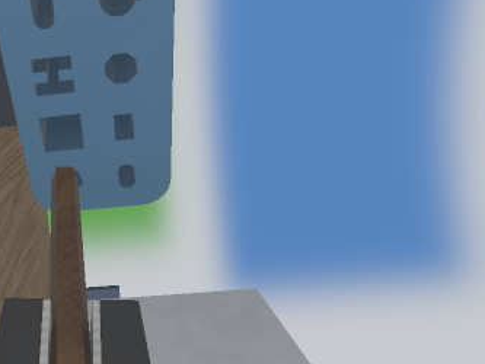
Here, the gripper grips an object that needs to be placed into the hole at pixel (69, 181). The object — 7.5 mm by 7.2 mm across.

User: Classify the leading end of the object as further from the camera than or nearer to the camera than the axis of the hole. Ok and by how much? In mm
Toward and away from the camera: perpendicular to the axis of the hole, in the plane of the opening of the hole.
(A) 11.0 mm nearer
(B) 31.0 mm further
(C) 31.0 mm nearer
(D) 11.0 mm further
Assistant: A
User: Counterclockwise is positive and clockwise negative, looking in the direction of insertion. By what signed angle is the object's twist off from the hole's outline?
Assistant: -7°
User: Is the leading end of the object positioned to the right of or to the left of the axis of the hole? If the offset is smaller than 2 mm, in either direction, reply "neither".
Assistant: neither
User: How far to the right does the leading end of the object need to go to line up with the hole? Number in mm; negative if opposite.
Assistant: 1.4
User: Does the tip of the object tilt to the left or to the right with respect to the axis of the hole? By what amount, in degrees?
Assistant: 1° left
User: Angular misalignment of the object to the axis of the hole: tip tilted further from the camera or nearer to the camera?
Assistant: Further
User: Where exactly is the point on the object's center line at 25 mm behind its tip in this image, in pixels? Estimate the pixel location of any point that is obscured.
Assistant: [66, 229]
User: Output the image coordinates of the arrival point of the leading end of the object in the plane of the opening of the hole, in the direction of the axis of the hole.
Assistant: [65, 152]
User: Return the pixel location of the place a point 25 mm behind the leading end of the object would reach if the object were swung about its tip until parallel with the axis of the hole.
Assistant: [63, 240]
